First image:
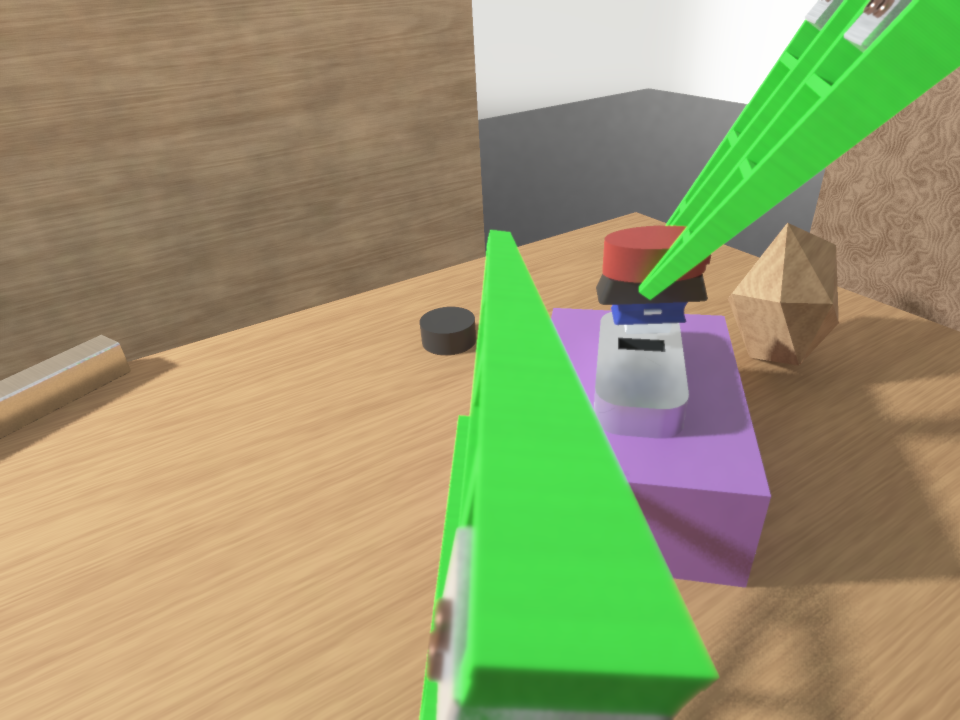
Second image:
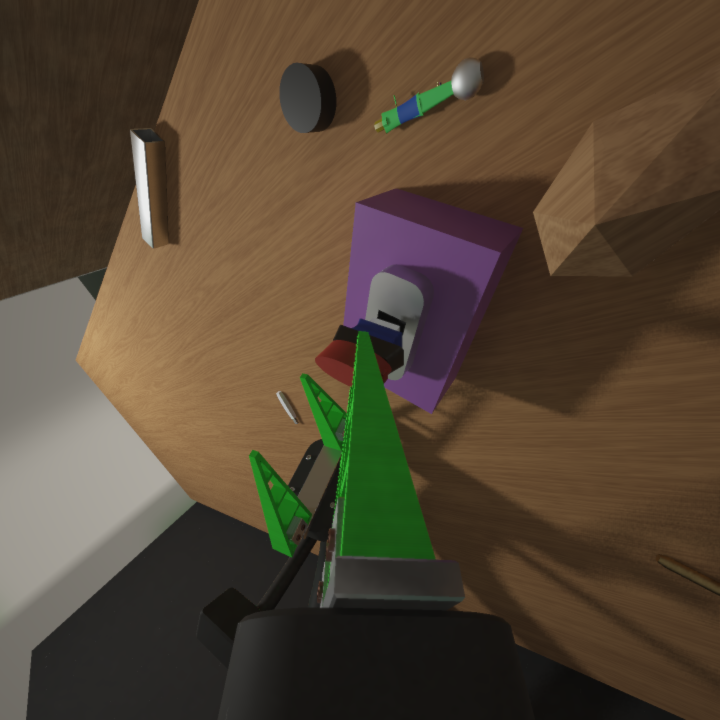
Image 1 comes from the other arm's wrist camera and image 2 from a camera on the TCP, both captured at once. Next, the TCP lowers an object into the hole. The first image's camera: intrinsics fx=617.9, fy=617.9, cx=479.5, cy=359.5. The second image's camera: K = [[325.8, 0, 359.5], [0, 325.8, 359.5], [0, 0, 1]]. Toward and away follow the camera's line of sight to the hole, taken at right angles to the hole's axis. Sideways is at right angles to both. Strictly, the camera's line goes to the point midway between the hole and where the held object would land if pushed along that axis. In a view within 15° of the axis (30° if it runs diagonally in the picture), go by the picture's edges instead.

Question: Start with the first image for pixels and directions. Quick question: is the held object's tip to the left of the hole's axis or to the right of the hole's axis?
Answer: right
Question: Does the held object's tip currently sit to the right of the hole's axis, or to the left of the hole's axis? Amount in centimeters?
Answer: 0.12 cm right
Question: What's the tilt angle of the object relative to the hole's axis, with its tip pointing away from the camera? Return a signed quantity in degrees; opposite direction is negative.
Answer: 8.2
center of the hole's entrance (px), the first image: (641, 344)
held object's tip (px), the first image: (646, 327)
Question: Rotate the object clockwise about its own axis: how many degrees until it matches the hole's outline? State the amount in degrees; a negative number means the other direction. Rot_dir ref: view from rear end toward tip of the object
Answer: 8.8
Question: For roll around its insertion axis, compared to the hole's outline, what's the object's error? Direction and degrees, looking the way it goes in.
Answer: Counterclockwise 8.8°
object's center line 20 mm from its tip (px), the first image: (651, 285)
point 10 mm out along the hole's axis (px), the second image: (381, 330)
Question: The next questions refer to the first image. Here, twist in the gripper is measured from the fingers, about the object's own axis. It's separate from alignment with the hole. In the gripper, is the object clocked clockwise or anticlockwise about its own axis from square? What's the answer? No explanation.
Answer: anticlockwise
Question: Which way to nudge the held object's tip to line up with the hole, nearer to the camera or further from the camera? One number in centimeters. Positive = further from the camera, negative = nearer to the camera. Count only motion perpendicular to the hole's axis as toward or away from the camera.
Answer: -0.15
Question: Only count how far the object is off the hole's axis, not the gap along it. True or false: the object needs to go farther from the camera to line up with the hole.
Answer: False
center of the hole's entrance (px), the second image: (390, 322)
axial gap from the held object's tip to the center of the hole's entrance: 0.71 cm
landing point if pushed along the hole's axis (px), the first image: (644, 342)
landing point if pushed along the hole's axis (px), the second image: (393, 321)
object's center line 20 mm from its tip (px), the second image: (367, 348)
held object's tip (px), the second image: (386, 327)
